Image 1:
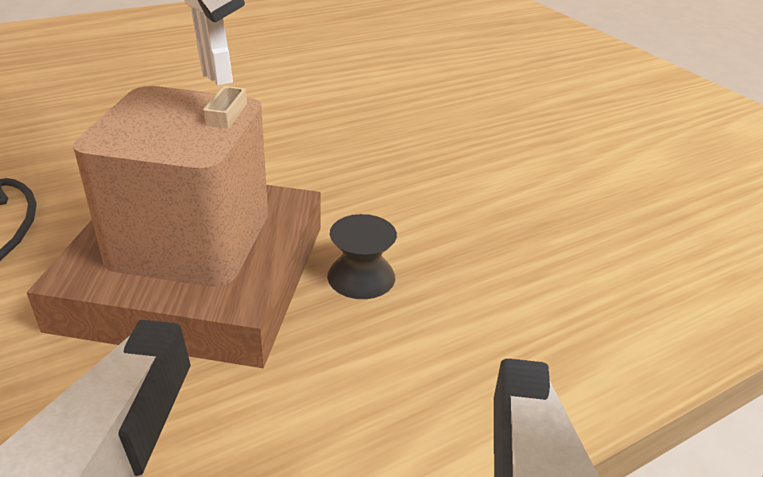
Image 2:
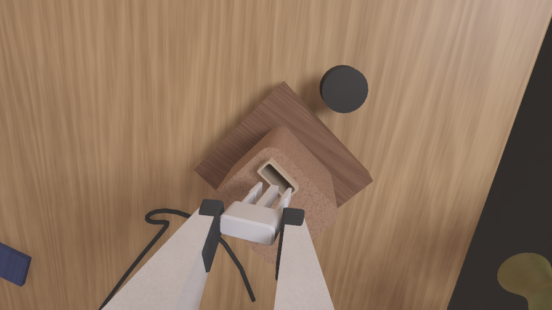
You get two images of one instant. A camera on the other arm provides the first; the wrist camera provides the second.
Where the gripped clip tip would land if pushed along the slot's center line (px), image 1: (219, 99)
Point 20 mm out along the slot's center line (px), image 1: (220, 52)
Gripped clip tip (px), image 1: (217, 79)
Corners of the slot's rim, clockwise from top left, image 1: (225, 87), (242, 89), (225, 111), (206, 109)
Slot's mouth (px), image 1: (225, 98)
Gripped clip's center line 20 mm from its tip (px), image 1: (209, 28)

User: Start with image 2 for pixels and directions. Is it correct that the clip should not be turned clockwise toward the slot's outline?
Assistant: No

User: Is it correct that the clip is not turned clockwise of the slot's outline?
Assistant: Yes

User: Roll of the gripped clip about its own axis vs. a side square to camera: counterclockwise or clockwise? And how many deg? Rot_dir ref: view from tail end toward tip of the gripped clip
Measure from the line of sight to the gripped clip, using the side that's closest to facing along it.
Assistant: Counterclockwise, 28°
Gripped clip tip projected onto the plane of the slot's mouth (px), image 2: (276, 184)
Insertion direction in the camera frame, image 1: [-0.05, 0.80, 0.60]

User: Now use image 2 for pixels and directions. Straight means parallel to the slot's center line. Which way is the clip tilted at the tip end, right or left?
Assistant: Right

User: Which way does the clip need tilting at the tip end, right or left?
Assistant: Left
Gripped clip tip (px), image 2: (274, 190)

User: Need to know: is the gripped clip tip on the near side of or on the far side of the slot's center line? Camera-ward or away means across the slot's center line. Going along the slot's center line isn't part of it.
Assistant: Far side

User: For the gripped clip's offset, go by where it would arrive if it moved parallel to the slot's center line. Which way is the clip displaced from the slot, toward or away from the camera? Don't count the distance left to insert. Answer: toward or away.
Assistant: away

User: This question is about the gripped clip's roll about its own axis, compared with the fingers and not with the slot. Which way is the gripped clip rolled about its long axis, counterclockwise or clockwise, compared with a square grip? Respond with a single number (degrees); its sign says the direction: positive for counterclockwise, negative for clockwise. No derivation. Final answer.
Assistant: -1
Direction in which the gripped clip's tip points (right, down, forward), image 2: [0.28, -0.29, 0.92]
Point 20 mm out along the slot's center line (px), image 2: (273, 195)
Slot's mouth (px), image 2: (277, 180)
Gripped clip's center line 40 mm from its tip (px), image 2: (247, 227)

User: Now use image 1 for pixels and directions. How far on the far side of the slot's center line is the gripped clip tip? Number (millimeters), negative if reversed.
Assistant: 0

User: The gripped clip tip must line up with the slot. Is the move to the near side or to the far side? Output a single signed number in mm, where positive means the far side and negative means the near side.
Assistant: 0

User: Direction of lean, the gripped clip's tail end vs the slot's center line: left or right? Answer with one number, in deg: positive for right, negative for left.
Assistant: -4

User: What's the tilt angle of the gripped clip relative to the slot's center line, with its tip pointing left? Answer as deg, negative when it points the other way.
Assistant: -4
